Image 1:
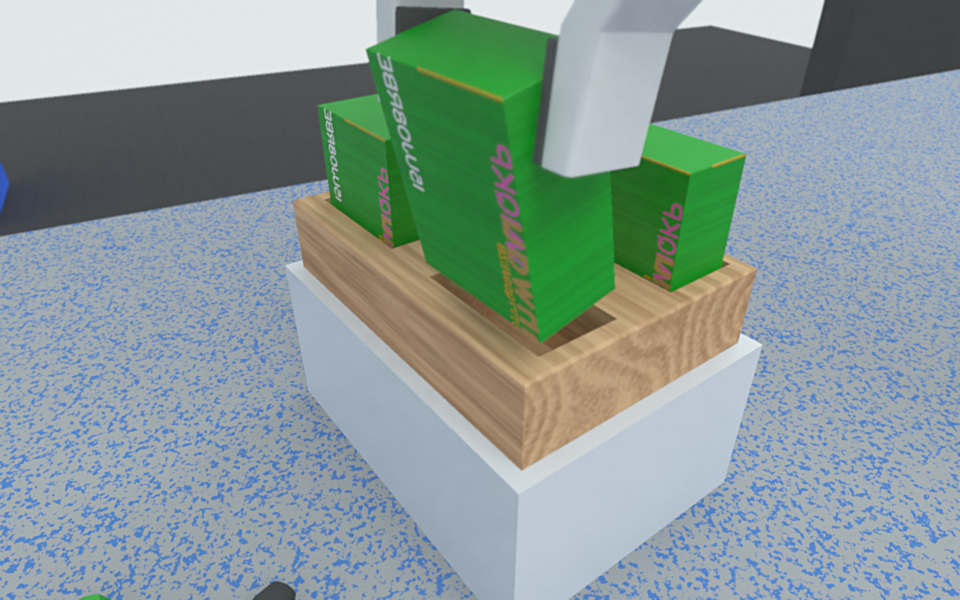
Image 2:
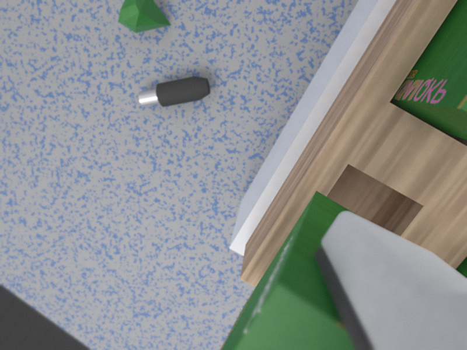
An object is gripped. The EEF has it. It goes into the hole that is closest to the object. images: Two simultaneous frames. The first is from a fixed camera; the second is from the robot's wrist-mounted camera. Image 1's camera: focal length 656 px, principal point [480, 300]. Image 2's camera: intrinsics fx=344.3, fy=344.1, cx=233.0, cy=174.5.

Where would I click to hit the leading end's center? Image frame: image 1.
[515, 275]
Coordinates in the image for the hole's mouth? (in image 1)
[518, 296]
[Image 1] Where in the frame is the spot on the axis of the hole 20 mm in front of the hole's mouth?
[520, 238]
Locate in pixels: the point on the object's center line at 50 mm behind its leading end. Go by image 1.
[486, 109]
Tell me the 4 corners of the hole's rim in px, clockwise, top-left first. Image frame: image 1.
[429, 276], [502, 249], [617, 318], [538, 357]
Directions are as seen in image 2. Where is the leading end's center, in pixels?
[313, 272]
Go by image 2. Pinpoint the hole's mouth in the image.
[343, 244]
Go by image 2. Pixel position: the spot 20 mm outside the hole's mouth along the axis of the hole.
[355, 273]
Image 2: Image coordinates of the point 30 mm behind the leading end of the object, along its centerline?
[301, 324]
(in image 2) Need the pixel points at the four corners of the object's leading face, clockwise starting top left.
[316, 190], [393, 236], [309, 348], [245, 303]
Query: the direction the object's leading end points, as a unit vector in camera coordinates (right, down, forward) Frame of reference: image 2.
[0.31, -0.17, 0.93]
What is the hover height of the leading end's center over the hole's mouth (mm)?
14.8 mm
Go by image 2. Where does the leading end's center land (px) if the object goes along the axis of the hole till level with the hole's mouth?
[308, 251]
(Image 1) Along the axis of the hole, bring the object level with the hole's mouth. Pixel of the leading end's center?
[513, 319]
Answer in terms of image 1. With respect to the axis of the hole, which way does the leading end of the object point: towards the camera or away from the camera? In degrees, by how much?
Away, 10 degrees
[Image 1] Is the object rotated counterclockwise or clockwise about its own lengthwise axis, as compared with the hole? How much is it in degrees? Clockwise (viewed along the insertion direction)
Counterclockwise, 1 degree
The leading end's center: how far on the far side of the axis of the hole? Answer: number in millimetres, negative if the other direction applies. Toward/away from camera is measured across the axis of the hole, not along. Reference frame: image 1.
-12.8
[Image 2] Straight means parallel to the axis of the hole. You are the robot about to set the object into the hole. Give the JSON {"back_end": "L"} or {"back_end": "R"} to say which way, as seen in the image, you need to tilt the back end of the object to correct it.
{"back_end": "R"}
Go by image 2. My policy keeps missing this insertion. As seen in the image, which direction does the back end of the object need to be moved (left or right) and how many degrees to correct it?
Right, 10 degrees
